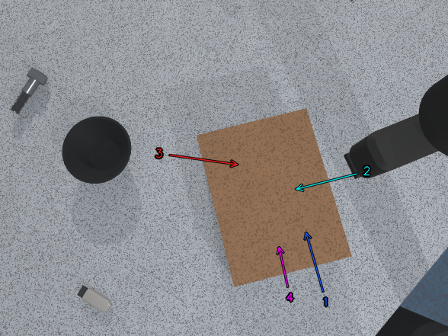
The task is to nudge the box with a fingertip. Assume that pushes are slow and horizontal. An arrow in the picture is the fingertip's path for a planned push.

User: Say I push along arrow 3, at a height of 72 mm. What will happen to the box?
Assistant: It slides, and turns clockwise by about 15° (seen from above).
